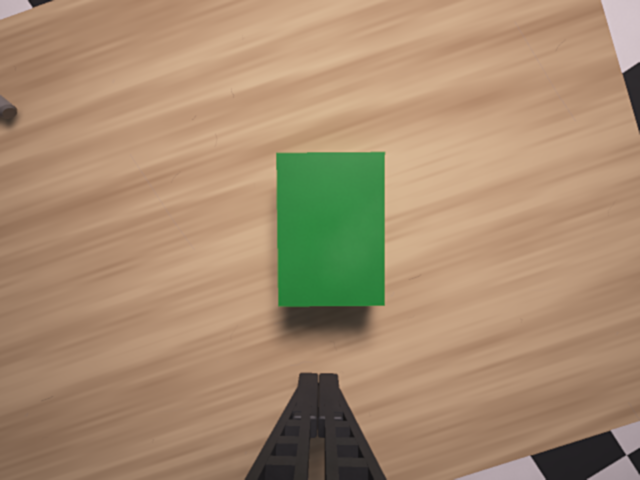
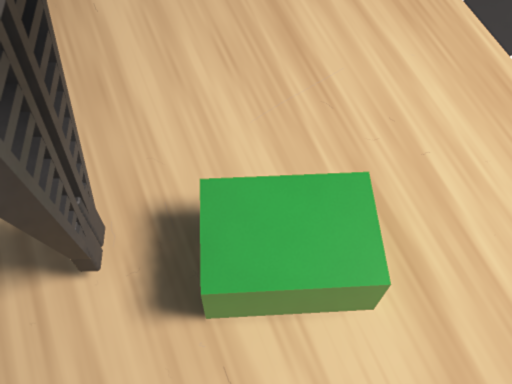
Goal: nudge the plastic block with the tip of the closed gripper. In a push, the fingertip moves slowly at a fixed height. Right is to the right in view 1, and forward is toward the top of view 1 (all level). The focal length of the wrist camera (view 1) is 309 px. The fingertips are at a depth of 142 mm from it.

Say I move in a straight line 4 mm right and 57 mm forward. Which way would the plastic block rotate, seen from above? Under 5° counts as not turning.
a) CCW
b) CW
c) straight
c

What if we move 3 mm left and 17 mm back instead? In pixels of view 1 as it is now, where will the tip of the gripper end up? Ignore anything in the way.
(311, 415)

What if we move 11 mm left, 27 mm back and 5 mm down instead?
(296, 431)
